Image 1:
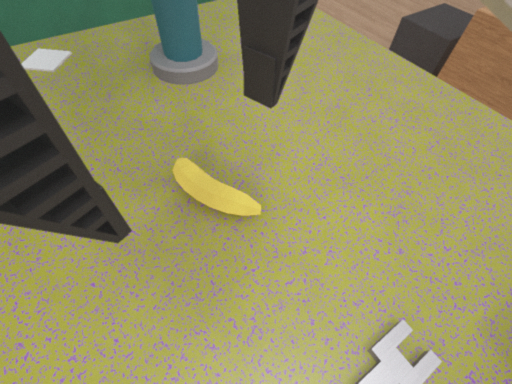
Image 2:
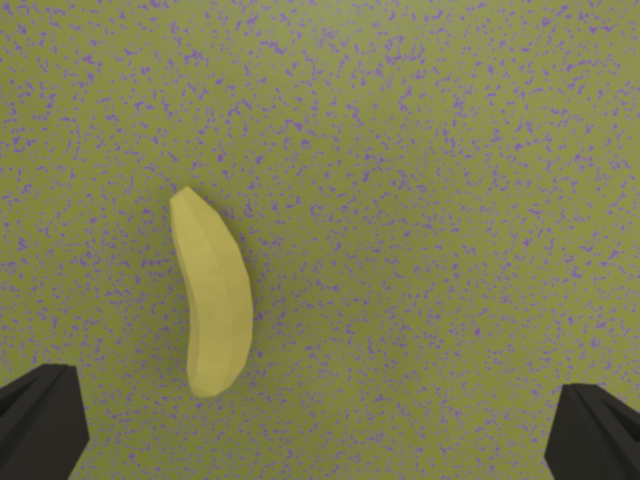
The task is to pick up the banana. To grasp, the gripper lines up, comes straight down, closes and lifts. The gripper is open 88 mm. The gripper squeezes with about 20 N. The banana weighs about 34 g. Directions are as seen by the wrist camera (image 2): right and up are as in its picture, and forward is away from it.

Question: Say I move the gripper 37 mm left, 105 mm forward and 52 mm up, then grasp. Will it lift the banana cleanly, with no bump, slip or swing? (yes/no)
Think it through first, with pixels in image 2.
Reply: Open fingertips: [107, 184] and [336, 192]
Their height above the table: 11 mm
Way in: clear.
The fingers overlap it by 2 mm from their tips.
They only catch its edge, so the first finger pushes it aside.
Answer: no
